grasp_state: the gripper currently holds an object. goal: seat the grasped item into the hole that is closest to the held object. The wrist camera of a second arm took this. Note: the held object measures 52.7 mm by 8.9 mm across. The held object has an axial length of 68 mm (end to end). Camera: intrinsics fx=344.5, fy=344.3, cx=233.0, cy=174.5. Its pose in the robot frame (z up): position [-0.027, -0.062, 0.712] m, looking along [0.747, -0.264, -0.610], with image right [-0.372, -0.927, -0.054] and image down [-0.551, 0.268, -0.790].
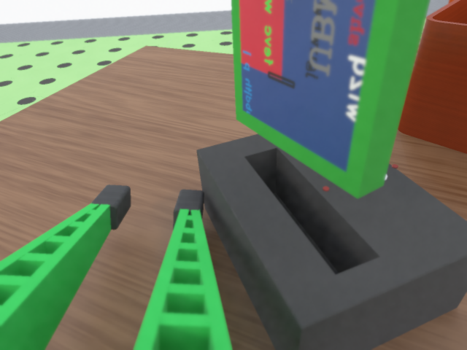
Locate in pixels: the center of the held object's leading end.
(297, 147)

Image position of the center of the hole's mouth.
(299, 197)

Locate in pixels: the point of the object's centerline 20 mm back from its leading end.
(302, 79)

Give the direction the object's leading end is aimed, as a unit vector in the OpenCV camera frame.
[0.04, 0.82, 0.57]

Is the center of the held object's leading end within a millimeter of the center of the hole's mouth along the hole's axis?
No

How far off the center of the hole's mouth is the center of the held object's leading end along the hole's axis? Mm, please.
17.5 mm

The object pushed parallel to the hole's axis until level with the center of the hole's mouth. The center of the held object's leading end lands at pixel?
(294, 192)

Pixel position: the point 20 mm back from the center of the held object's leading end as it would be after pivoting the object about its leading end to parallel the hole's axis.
(301, 81)

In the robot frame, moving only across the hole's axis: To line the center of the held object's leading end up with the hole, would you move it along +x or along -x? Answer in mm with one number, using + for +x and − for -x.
-2.9

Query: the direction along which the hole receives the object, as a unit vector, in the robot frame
[0.00, 0.00, -1.00]

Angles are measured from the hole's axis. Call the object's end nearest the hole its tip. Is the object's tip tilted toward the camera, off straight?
Yes.

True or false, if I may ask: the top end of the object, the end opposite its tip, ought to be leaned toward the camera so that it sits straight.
True

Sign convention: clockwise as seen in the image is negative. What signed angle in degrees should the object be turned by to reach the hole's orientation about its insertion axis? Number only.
-10.3

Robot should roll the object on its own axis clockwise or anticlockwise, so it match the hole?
clockwise

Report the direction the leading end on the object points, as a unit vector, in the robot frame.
[-0.05, 0.03, -1.00]

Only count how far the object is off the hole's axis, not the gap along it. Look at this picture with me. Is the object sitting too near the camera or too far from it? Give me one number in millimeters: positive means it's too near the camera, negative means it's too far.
-2.2 mm

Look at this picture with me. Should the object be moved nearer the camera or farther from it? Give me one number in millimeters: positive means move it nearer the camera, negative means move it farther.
+2.2 mm
